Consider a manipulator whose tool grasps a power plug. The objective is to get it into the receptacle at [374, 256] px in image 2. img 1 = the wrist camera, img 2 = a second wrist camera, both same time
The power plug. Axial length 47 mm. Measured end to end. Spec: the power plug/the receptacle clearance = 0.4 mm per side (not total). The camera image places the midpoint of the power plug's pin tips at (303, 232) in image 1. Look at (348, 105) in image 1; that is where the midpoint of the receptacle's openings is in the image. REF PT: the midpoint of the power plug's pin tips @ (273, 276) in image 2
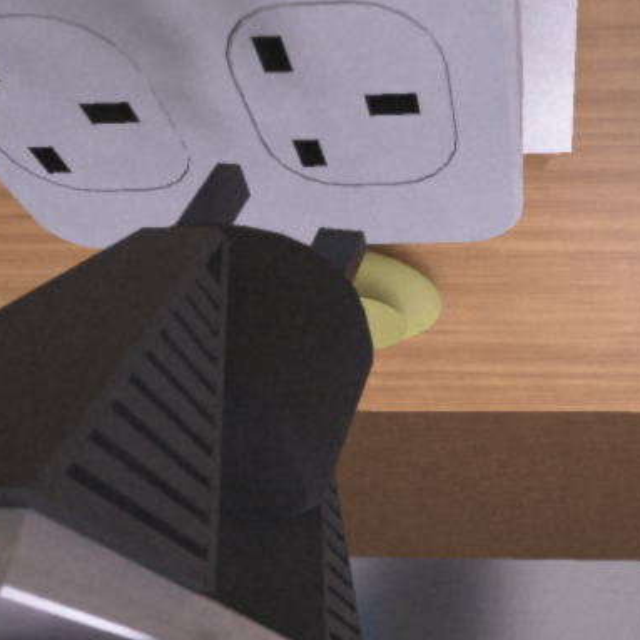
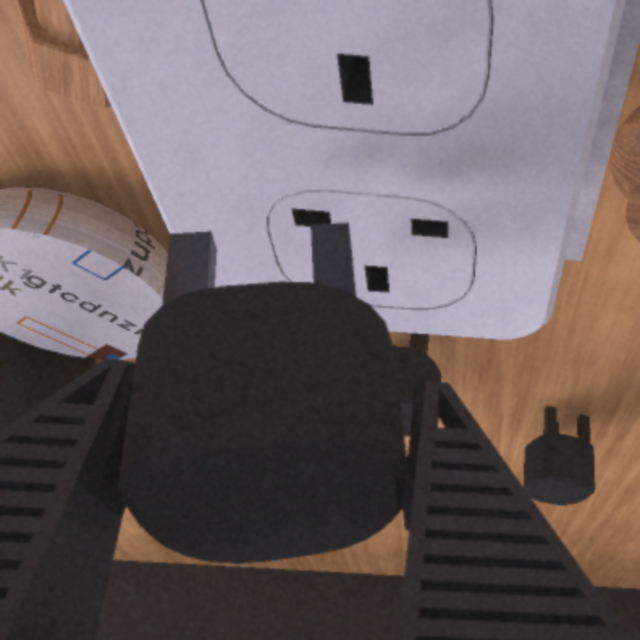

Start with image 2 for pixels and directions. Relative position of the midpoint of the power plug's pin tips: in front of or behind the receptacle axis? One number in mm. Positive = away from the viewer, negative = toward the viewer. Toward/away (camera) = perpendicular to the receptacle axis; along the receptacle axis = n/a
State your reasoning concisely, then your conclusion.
Image 2: leading end at (273, 276), receptacle at (374, 256)
Image 1: leading end at (303, 232), receptacle at (348, 105)
Let g be the gap along the axis, d the offset away from image 2's camera, and s the offset to the right in image 2
s ≈ -17.3 mm
In image 2 it looks 6.8 mm out along the axis: 0.78 g + 0.62 d + 0.04 s = 6.8
In image 1 it looks -4.1 mm across the axis (right is positive): 0.99 d - 0.1 s = -4.1
Solving: g = 14.3 mm, d = -5.9 mm
Final answer: -5.9

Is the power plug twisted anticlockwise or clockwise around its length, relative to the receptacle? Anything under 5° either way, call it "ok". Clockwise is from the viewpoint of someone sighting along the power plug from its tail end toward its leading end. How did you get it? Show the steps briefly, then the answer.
Across its leading end, its midline runs from (189, 283) to (354, 270)
Matched to the receptacle, that would run from (189, 283) to (354, 270)
So it's rolled about 0°
Final answer: ok

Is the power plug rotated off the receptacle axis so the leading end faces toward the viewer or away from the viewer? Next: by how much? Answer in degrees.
11° away

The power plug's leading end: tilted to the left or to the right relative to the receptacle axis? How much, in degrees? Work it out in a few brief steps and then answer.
Leading end at (273, 276)
30 mm back along its center line: (274, 412)
If it were straight, that would be at (238, 428)
The difference has a component of 34.1 px to the right
At about 6.77 px/mm, that's 34.1 / 6.77 = 5.0 mm
Its tail end leans asin(5.0 / 30) = 10° that way, so its leading end points to the left
Final answer: 10° left
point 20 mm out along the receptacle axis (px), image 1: (333, 199)
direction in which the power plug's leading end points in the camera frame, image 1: [0.18, -0.74, 0.65]
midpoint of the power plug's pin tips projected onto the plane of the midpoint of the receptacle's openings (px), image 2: (287, 215)
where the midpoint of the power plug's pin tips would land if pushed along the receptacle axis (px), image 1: (315, 170)
